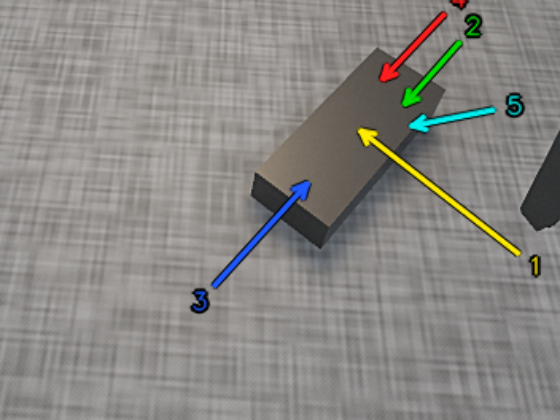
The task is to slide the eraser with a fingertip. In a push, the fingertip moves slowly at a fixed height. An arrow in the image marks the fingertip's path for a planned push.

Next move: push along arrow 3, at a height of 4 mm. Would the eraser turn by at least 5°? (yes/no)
no
